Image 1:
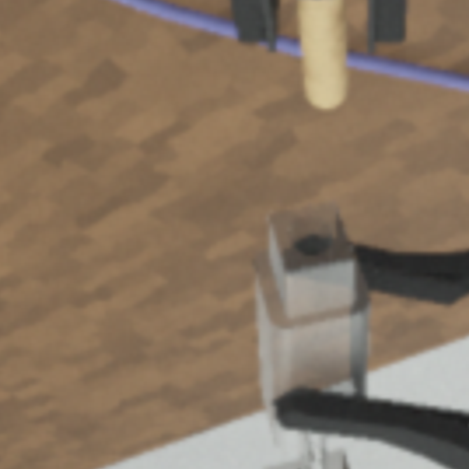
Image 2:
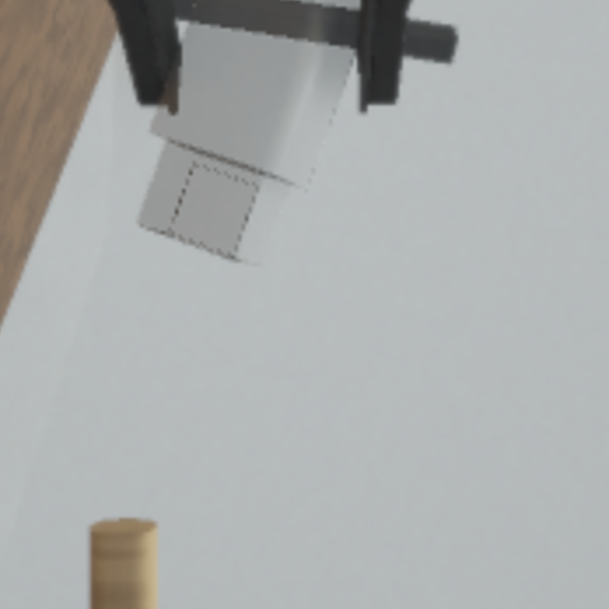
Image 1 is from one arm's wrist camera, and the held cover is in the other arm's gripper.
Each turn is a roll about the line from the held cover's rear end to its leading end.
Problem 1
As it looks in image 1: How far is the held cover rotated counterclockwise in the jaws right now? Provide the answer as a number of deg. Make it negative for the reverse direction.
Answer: 15.5
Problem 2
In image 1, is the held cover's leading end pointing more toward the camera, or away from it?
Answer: toward
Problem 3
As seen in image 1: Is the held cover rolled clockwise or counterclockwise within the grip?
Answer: counterclockwise
